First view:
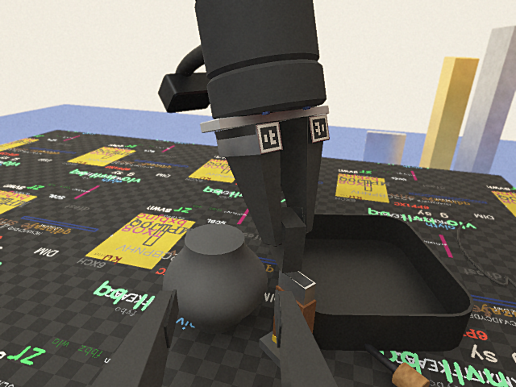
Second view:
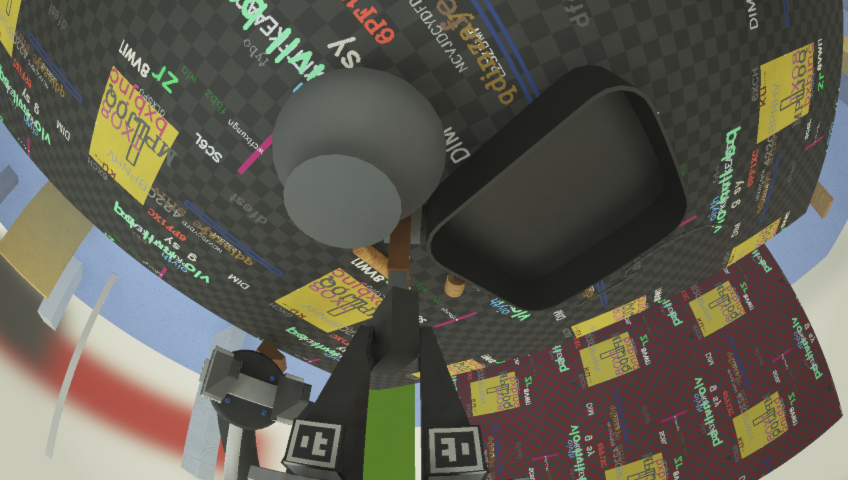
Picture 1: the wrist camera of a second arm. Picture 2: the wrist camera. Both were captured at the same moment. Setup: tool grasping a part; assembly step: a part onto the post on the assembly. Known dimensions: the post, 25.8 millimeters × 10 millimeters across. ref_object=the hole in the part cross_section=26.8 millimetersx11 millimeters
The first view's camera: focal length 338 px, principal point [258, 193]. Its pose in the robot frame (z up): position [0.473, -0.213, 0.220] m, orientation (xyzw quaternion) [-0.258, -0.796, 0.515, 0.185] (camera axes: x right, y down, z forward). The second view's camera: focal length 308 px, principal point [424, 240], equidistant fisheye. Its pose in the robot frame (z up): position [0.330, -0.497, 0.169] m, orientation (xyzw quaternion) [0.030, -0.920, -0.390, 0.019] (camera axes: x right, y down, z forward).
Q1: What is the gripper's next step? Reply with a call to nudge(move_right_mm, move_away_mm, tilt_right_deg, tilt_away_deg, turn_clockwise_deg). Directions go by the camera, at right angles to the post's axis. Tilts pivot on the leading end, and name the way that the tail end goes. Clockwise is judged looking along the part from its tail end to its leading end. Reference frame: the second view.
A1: nudge(1.8, 12.0, -1, 0, -24)

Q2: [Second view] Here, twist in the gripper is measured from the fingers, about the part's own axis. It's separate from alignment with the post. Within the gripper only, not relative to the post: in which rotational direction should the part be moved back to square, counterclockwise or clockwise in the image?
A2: Counterclockwise

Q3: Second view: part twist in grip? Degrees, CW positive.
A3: +25°
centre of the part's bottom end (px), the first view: [284, 260]
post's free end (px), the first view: [297, 276]
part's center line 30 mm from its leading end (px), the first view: [288, 222]
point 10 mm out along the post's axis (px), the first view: [298, 264]
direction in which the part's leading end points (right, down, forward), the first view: [-0.05, 0.92, 0.39]
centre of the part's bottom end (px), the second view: [394, 303]
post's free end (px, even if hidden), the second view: [397, 304]
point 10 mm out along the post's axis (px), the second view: [396, 319]
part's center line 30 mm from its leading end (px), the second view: [393, 356]
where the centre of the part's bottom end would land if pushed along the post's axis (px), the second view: [394, 292]
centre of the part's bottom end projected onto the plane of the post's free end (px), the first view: [283, 268]
